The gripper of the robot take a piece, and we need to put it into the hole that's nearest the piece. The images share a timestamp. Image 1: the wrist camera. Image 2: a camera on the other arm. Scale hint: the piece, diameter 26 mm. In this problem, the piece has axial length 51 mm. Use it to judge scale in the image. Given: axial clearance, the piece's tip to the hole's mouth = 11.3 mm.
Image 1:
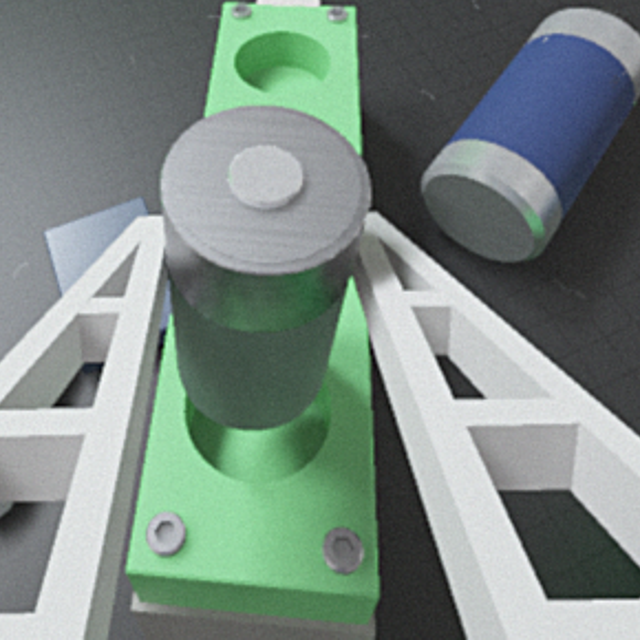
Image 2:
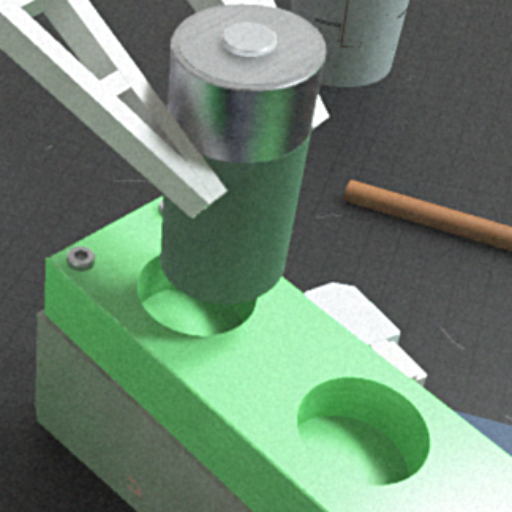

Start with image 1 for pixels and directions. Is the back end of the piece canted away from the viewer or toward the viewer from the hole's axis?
Toward
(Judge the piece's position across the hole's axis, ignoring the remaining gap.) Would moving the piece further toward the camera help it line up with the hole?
Yes
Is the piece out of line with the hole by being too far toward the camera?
No
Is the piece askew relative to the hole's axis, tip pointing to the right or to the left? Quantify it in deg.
Left, 3°
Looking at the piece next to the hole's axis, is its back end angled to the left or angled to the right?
Right
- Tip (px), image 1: (251, 354)
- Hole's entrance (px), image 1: (257, 405)
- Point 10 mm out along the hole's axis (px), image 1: (257, 379)
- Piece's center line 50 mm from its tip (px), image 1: (265, 179)
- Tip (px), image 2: (221, 260)
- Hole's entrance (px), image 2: (197, 290)
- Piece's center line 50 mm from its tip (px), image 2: (248, 43)
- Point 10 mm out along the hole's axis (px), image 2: (204, 256)
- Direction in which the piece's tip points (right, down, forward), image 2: [0.01, 0.62, 0.79]
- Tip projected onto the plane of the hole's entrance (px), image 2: (213, 297)
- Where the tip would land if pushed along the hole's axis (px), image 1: (252, 384)
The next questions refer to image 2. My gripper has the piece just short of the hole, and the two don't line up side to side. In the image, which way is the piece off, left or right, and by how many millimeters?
Right, 4 mm
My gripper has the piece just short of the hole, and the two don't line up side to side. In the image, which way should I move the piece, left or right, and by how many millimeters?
Left, 4 mm
